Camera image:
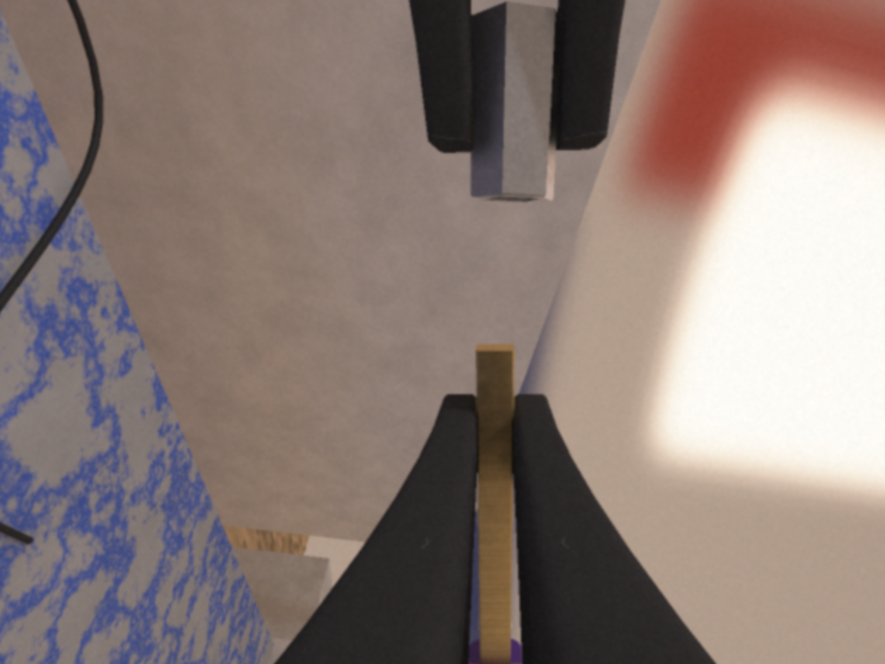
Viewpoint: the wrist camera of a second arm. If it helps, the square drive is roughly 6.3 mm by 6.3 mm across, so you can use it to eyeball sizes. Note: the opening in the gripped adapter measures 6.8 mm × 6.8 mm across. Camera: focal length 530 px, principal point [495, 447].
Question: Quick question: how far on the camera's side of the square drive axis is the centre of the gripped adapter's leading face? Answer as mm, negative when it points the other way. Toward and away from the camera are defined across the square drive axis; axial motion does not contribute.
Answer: +0.3
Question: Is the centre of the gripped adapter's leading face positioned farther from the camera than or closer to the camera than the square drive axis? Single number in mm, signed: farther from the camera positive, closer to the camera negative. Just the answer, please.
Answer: -0.3
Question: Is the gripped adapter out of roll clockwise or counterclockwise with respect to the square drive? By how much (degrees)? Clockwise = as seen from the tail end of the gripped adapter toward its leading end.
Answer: Counterclockwise, 15 deg
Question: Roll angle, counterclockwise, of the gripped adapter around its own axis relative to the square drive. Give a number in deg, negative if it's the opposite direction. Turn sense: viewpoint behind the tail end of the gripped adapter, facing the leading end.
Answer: +15
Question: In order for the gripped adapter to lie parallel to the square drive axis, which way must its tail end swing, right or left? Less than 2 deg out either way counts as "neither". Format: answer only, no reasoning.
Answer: neither
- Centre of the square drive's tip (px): [495, 347]
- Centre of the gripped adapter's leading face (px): [512, 199]
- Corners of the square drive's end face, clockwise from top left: [476, 343], [513, 343], [514, 350], [475, 350]
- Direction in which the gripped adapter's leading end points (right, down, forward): [-0.02, 0.94, 0.35]
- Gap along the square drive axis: 22.4 mm
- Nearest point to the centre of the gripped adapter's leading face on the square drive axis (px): [495, 199]
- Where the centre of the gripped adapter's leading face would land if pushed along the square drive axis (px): [511, 347]
